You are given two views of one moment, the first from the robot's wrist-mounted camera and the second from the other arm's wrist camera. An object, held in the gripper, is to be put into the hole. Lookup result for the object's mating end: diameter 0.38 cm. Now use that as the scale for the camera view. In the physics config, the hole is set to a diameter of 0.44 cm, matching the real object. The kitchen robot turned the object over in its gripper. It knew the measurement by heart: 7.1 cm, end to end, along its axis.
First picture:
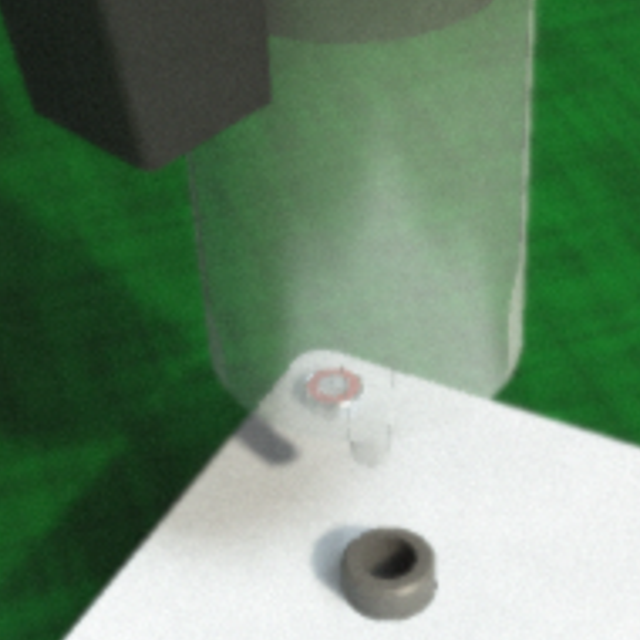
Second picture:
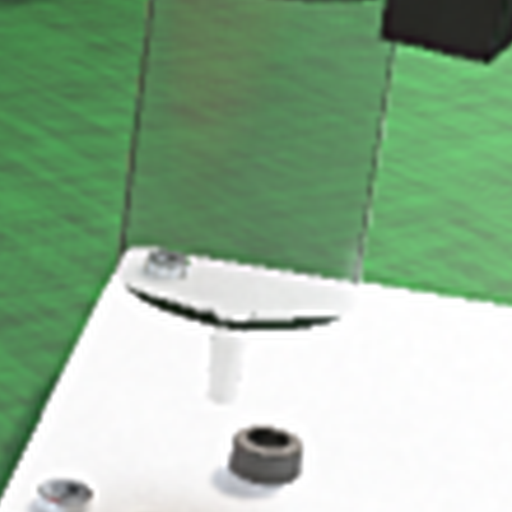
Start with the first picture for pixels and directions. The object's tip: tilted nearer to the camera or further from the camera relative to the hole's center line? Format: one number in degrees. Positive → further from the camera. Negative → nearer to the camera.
0
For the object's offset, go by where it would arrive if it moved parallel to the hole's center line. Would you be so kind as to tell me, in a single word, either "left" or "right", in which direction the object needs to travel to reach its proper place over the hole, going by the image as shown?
right
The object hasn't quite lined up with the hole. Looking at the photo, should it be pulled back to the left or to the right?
It should be pulled back to the right.
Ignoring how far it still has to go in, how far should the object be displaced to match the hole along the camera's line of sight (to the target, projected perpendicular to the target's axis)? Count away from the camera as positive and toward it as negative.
-6 mm
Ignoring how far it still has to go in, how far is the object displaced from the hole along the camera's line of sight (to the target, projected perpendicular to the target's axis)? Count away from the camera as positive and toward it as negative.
+6 mm
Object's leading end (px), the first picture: (370, 453)
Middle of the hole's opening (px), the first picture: (388, 557)
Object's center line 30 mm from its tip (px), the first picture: (356, 117)
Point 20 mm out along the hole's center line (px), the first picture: (381, 357)
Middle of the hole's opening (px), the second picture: (269, 438)
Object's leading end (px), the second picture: (221, 398)
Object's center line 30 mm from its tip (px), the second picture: (262, 93)
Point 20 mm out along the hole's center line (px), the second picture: (296, 246)
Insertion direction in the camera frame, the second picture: [-0.17, 0.94, 0.30]
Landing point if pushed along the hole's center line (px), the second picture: (215, 447)
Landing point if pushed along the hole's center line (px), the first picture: (373, 502)
